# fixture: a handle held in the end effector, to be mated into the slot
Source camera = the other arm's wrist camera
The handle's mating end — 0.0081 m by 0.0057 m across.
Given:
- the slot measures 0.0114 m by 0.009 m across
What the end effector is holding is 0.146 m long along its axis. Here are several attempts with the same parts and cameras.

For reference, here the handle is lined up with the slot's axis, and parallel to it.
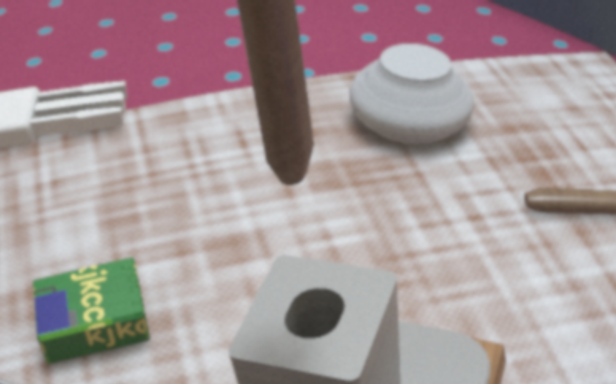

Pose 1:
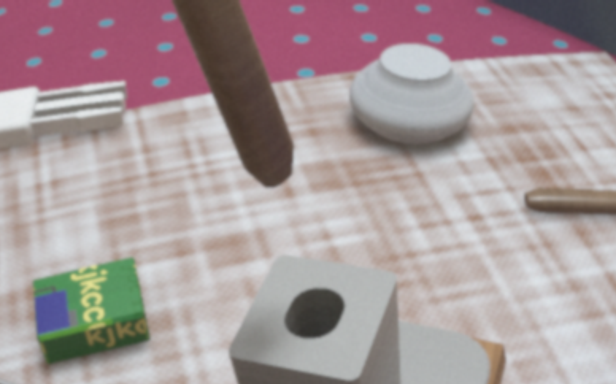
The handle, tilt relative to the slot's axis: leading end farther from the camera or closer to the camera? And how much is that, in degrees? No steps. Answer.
Closer, 5°

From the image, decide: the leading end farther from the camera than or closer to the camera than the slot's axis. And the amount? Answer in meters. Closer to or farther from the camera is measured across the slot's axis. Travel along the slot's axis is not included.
Farther, 0.0036 m
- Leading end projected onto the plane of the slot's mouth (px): [298, 299]
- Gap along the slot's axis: 0.0247 m

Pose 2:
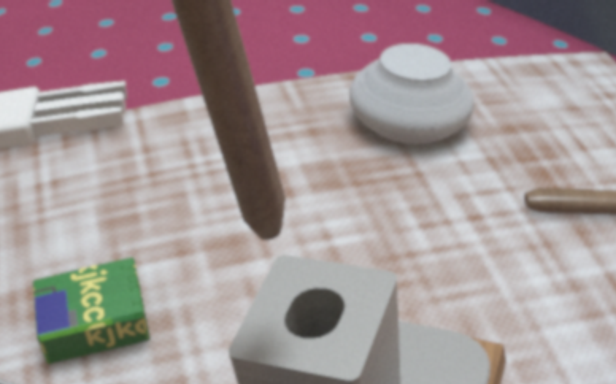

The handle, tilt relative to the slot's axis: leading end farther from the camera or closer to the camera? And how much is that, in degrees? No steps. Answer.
Closer, 2°

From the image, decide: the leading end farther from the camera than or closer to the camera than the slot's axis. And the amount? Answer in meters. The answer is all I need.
Closer, 0.0011 m
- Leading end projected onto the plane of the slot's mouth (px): [288, 322]
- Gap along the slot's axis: 0.0195 m

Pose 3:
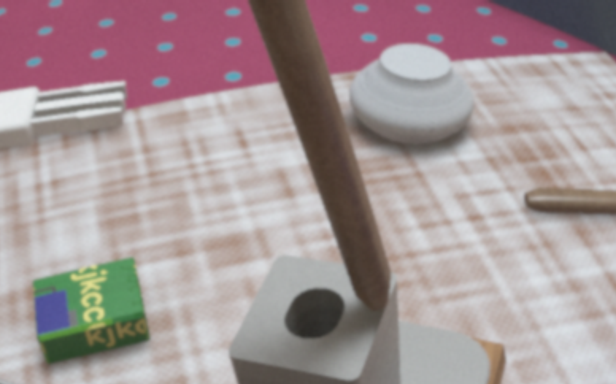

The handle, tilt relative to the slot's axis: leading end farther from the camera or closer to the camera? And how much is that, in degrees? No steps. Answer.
Closer, 4°
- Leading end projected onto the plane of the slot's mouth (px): [378, 308]
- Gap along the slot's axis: 0.0018 m

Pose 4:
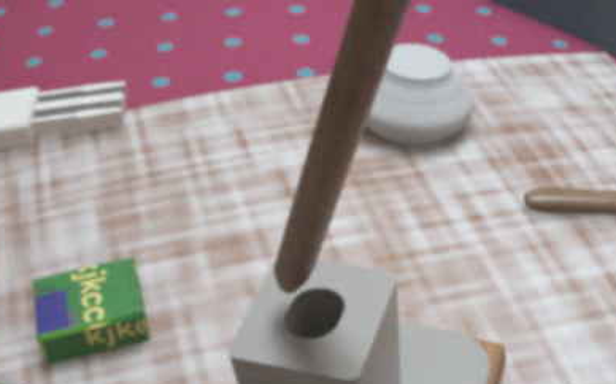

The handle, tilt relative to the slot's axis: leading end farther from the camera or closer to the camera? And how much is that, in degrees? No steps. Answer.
Farther, 9°

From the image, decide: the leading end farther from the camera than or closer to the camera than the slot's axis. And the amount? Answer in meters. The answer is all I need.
Farther, 0.0020 m
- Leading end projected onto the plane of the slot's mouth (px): [294, 307]
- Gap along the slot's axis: 0.0057 m

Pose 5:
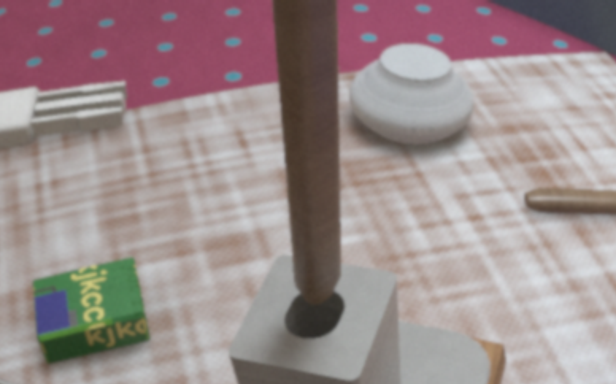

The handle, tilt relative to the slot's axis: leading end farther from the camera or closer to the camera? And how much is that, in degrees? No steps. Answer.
Farther, 4°

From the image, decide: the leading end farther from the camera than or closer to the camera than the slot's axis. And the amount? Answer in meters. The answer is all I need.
Farther, 0.0028 m
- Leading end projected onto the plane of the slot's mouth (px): [319, 299]
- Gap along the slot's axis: 0.0012 m

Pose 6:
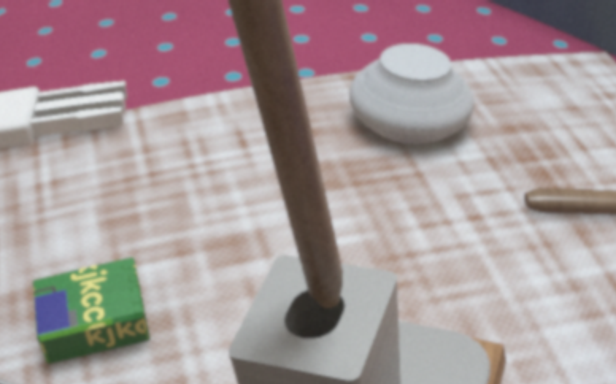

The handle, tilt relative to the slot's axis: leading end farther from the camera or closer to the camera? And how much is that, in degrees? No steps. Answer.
Farther, 2°

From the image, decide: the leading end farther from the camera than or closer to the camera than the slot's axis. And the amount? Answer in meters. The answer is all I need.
Farther, 0.0028 m
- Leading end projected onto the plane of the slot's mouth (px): [329, 297]
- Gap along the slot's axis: 0.0003 m

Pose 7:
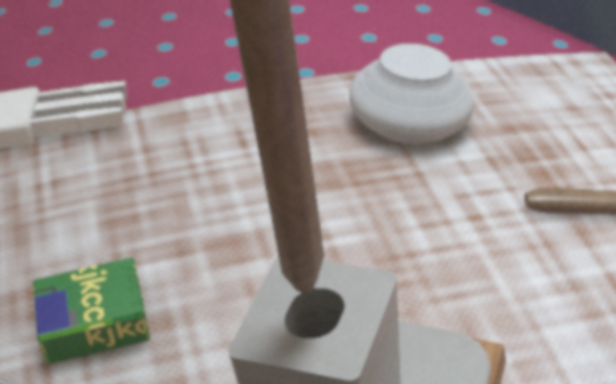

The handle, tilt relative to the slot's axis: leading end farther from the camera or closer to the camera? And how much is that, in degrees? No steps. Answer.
0°

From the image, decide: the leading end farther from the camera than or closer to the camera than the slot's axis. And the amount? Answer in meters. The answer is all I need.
Closer, 0.0015 m
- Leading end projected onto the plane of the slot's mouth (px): [311, 319]
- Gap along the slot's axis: 0.0086 m
